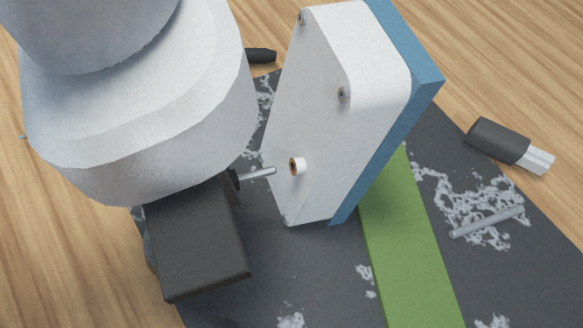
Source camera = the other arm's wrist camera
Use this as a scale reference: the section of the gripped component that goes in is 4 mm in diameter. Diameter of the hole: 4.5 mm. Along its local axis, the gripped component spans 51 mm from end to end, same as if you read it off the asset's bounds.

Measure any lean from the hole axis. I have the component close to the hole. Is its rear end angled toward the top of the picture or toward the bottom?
Bottom

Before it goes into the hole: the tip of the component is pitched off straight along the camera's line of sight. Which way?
Toward the lens

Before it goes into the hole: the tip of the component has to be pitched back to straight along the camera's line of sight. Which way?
Away from the lens

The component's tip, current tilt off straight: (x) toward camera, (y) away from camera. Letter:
x
